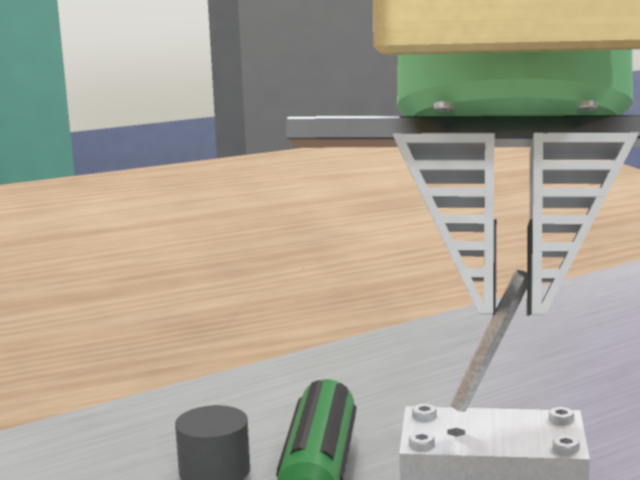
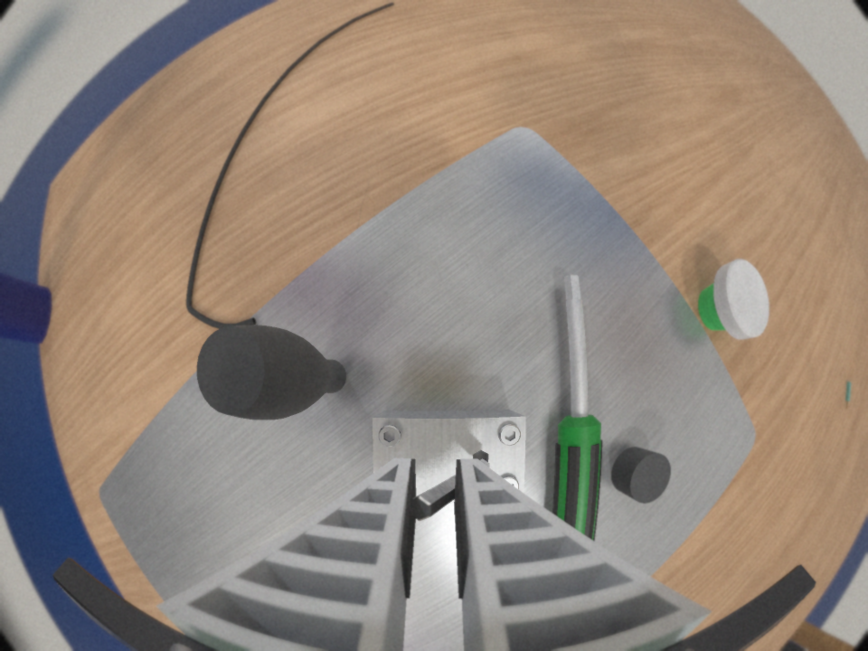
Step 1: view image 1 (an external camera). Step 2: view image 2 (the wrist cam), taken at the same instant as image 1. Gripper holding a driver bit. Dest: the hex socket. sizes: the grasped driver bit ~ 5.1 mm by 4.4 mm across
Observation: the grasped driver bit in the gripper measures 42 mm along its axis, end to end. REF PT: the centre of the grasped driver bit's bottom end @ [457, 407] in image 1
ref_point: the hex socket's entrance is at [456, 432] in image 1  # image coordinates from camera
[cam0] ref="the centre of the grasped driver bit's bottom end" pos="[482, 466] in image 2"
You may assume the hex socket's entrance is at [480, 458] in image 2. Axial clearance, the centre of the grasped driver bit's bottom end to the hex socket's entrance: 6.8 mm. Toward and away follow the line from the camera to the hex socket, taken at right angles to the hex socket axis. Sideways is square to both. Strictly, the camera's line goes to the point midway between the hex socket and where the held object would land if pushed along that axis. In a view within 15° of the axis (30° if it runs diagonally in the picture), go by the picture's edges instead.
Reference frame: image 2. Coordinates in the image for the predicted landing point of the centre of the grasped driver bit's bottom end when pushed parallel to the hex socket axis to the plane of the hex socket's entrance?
[479, 461]
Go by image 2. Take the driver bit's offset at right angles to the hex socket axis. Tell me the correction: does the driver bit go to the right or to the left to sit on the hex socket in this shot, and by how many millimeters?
To the right, 0.7 millimeters
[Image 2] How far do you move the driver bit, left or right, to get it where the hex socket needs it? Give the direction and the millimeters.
0.7 mm right
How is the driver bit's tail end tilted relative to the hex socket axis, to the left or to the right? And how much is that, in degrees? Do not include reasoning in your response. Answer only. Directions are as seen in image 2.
Left, 18.5°
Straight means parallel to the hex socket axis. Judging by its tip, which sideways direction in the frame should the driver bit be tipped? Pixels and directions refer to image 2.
Left
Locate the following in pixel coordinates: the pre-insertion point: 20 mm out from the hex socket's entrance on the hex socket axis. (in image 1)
[456, 363]
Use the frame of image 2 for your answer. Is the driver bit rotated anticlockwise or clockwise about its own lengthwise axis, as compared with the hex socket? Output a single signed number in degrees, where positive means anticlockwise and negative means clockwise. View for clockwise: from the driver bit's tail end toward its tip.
-0.5
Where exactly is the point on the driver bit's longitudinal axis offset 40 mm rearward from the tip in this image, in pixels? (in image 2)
[423, 505]
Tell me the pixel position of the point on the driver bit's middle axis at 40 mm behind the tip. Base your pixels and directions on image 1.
[520, 280]
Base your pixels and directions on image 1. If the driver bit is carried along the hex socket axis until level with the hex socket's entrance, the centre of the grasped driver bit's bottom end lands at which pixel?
[457, 430]
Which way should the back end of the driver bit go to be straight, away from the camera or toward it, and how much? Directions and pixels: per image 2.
Away from the camera, 14.6 degrees.
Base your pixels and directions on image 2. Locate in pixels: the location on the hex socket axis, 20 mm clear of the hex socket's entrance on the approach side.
[490, 476]
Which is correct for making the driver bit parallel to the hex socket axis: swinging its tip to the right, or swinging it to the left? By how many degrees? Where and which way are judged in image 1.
Right, 23.1°
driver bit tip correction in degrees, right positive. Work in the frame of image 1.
23.1
